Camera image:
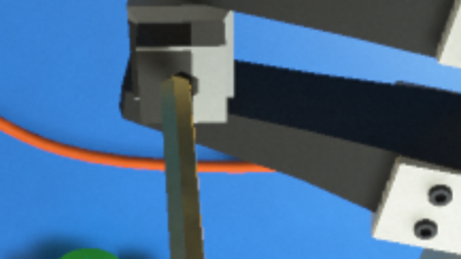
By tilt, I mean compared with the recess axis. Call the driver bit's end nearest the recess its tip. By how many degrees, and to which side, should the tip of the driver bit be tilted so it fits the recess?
2° to the right
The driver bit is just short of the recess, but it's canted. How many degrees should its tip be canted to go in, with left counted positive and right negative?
-2°
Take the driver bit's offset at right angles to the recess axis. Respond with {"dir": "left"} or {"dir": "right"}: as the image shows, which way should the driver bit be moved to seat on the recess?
{"dir": "right"}
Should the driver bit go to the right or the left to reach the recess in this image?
The right
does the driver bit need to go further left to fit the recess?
no
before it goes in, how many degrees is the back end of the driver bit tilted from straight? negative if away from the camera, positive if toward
-3°
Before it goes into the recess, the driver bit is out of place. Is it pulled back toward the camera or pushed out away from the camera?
Pulled back
